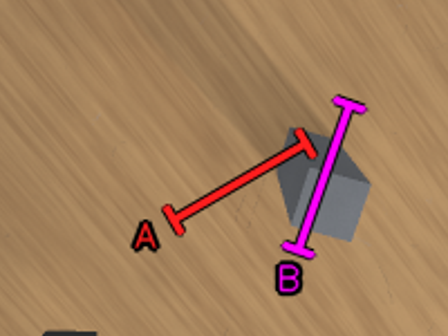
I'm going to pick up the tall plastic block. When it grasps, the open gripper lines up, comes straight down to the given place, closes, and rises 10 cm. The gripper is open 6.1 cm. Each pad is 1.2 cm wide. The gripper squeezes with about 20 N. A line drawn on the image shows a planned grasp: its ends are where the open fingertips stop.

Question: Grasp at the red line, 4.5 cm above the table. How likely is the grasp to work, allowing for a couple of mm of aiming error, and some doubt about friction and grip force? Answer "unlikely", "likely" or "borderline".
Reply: unlikely
